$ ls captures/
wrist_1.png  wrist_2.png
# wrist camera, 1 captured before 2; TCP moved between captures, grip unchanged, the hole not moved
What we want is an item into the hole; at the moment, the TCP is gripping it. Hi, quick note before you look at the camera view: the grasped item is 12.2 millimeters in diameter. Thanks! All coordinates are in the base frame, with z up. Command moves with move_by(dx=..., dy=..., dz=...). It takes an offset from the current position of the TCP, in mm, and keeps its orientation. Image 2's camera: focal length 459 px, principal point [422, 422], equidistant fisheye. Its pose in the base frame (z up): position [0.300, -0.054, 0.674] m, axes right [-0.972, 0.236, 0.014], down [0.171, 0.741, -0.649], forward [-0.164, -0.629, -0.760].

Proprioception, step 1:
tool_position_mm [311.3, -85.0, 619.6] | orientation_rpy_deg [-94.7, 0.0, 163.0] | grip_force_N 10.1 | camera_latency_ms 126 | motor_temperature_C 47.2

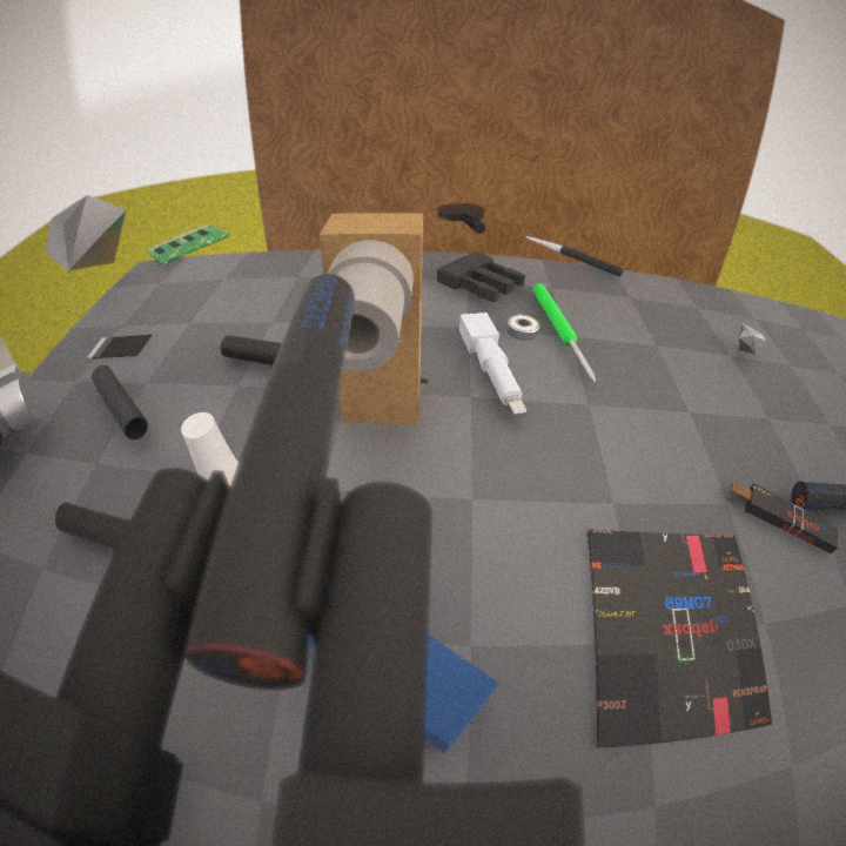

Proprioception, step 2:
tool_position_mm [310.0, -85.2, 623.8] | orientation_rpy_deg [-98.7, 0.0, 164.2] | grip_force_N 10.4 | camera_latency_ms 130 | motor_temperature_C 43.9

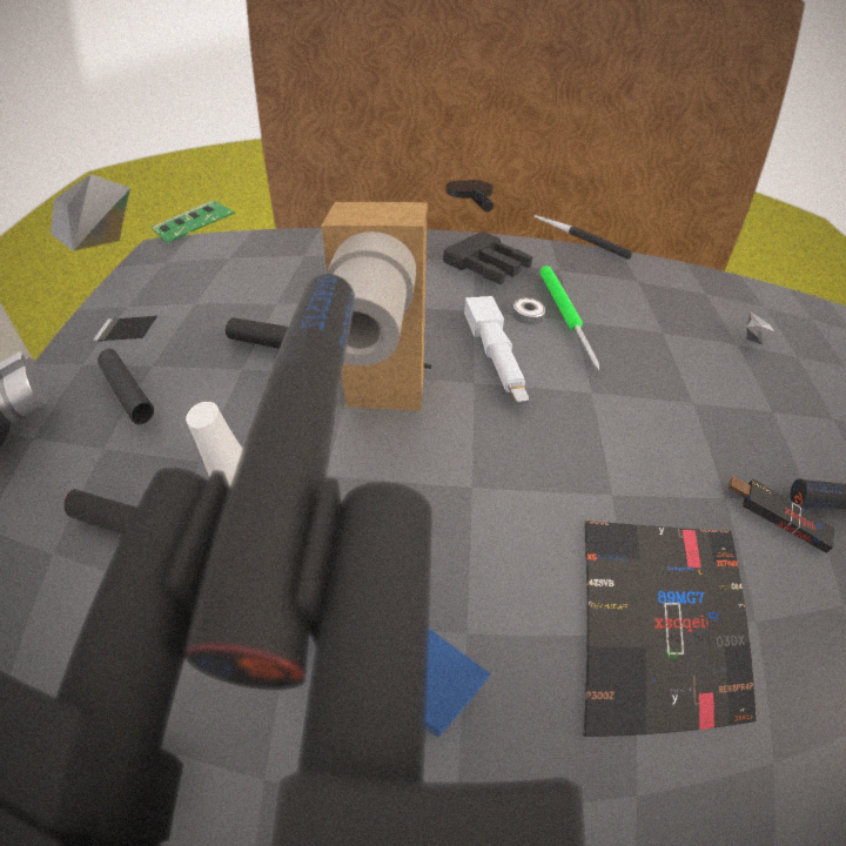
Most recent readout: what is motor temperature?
43.9 C
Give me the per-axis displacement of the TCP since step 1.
[-1.3, -0.2, 4.2]
